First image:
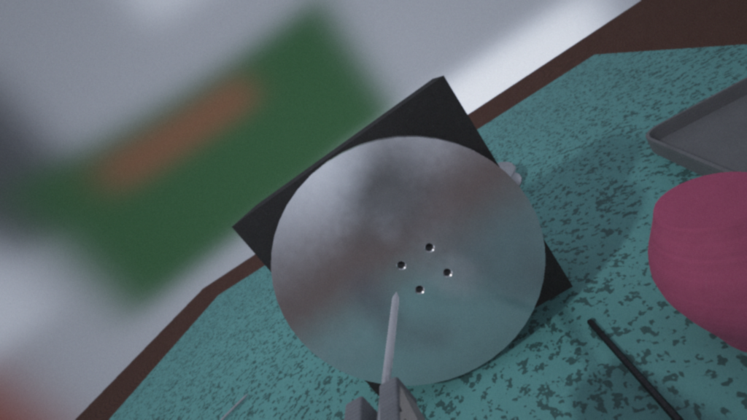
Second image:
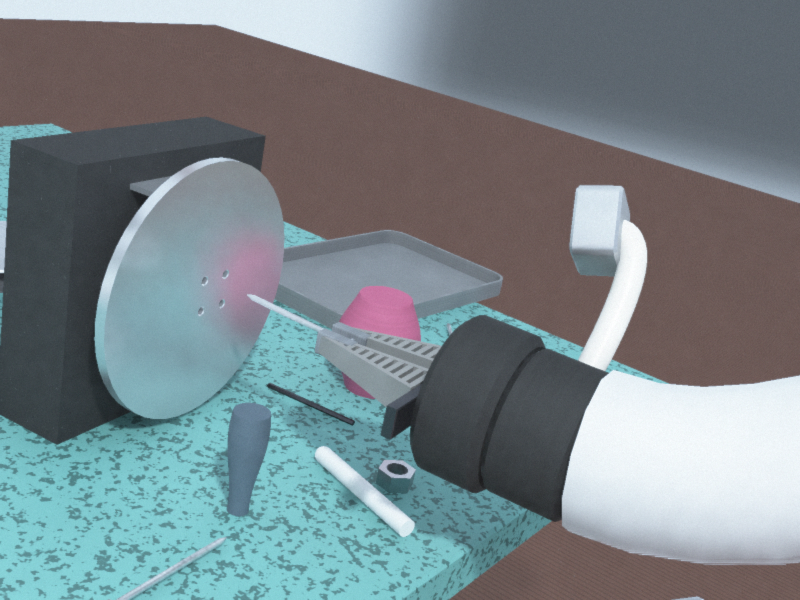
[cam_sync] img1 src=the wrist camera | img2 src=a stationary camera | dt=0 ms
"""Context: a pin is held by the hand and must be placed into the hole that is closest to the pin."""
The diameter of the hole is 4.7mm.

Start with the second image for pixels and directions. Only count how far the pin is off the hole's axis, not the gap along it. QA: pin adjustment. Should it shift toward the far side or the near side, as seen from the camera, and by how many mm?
Far side, 3.7 mm
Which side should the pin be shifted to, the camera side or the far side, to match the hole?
The far side, 3.7 mm.
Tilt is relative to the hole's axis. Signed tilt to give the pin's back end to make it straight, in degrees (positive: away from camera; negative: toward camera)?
+6.4°
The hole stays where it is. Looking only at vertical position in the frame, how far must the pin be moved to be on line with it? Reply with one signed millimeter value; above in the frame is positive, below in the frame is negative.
-1.8 mm
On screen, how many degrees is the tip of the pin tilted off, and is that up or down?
3.1°, up
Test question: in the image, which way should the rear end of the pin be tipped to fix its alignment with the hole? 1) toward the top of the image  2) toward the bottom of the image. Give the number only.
1
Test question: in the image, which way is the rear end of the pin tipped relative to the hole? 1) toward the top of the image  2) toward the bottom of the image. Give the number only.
2
